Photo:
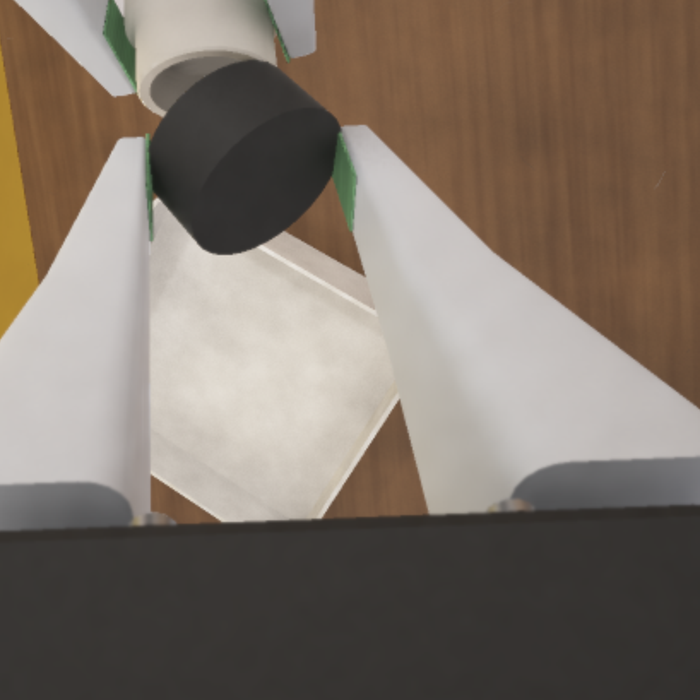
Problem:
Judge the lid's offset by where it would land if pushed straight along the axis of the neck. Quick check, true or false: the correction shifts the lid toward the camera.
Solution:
False

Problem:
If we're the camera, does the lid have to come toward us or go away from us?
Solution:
away from us

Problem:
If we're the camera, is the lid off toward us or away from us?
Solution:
toward us

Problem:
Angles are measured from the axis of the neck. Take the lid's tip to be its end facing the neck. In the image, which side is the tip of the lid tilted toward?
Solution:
Left

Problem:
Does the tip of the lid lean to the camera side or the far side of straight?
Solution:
It leans to the far side, by 15°.

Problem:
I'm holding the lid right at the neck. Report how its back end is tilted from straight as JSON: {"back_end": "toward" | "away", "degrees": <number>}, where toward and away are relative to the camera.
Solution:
{"back_end": "toward", "degrees": 15}

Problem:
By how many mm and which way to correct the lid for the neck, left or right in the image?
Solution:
1.9 mm left
